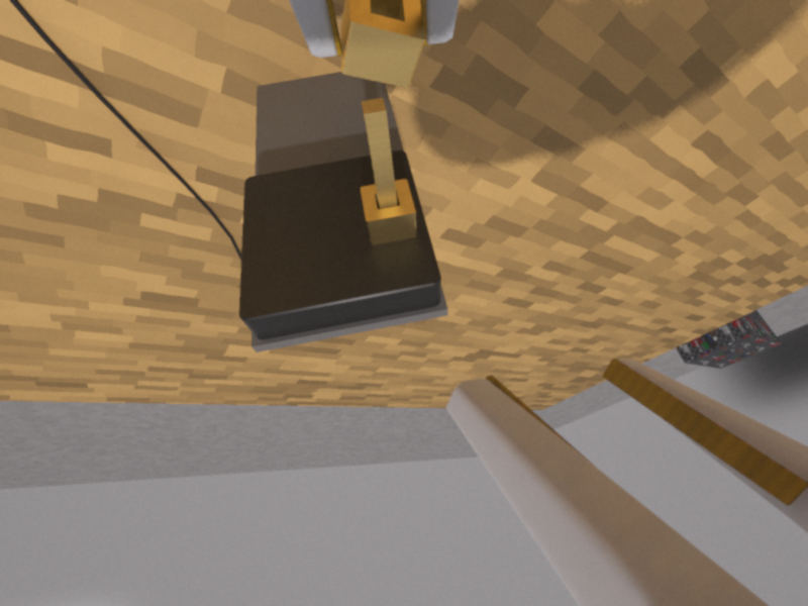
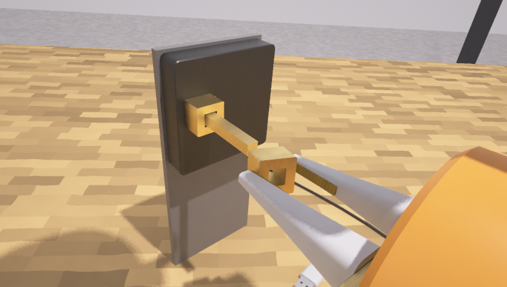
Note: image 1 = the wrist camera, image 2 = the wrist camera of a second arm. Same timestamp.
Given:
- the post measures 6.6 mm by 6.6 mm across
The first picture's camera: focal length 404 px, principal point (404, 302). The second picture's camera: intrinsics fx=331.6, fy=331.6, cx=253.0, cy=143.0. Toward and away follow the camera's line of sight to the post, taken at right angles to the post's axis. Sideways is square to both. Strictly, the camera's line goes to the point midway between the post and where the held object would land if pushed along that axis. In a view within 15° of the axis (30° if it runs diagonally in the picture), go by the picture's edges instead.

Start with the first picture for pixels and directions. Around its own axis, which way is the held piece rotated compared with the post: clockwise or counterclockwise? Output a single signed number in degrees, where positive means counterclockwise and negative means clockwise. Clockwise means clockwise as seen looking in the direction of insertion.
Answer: -5
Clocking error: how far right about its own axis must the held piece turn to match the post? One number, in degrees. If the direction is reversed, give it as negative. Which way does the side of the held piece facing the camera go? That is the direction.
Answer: 5
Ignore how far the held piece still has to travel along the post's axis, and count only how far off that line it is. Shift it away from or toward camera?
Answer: Toward
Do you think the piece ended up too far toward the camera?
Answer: No
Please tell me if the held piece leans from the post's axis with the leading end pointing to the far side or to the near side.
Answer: Far side
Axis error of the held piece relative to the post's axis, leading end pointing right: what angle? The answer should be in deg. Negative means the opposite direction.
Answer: -19
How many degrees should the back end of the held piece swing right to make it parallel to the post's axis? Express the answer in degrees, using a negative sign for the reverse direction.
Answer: -19
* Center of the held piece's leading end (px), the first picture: (374, 57)
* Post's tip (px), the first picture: (373, 105)
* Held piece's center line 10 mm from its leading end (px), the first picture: (383, 21)
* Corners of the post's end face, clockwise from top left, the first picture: (361, 101), (382, 97), (386, 110), (364, 114)
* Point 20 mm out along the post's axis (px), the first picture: (363, 32)
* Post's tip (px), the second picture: (252, 148)
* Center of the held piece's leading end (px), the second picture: (265, 165)
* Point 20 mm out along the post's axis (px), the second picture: (279, 167)
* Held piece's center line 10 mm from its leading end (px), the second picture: (273, 173)
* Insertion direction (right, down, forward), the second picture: [-0.64, -0.44, 0.62]
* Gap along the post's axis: 12.4 mm
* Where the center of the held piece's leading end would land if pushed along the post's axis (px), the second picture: (248, 153)
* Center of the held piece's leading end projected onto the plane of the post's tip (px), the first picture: (380, 100)
